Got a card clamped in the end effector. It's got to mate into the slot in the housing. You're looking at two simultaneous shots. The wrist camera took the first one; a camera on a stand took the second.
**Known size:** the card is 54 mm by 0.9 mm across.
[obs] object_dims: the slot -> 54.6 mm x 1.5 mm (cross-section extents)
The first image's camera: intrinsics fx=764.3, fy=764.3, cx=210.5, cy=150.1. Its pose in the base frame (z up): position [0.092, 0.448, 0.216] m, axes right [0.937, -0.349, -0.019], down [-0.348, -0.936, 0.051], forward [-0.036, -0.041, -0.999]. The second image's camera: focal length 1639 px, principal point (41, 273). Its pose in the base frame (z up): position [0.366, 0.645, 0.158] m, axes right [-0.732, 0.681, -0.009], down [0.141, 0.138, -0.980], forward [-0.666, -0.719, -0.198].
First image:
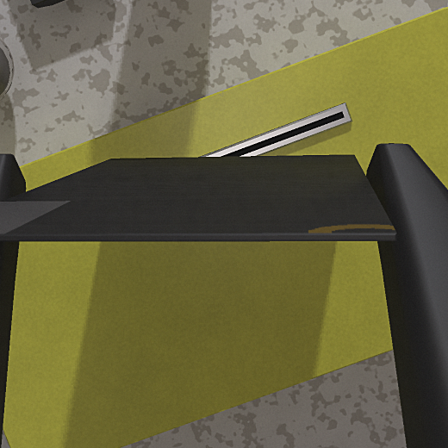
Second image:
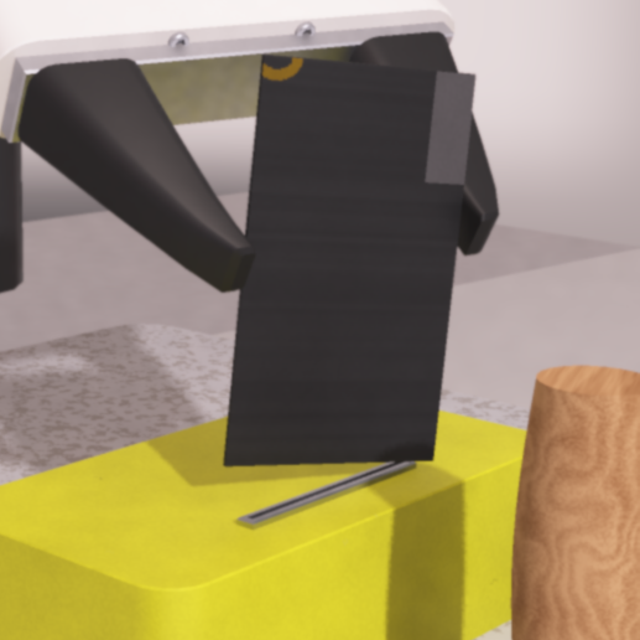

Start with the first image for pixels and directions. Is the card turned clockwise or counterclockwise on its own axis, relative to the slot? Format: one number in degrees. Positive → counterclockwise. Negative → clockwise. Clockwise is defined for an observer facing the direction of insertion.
-18.9
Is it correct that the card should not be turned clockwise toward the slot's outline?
Yes
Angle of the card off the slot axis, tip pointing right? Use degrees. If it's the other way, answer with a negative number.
6.5
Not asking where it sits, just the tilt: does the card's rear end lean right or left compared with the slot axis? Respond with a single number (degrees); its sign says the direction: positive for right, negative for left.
-6.5
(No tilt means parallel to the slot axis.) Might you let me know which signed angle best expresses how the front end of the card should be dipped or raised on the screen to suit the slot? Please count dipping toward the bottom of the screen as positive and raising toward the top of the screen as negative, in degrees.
+2.4°
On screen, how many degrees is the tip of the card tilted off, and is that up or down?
2.4°, up
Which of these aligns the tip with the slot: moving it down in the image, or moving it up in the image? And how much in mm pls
up, 0.2 mm
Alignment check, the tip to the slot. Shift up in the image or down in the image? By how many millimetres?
up, 0.2 mm
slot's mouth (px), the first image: (230, 156)
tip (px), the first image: (230, 158)
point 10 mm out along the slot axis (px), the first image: (230, 158)
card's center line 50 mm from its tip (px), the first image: (196, 190)
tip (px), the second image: (331, 463)
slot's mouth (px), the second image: (330, 487)
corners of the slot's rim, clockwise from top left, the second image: (249, 516), (399, 460), (404, 462), (254, 518)
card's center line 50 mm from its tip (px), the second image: (355, 234)
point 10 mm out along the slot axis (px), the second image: (332, 443)
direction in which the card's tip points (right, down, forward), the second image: [-0.08, 0.99, 0.12]
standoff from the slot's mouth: 5.4 mm
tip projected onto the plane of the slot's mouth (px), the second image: (330, 487)
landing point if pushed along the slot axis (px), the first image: (230, 156)
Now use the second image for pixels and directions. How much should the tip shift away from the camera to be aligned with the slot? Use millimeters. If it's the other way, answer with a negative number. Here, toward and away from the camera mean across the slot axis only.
-0.2
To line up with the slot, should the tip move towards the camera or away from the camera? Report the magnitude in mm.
towards, 0.2 mm
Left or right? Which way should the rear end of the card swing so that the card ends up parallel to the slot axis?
left
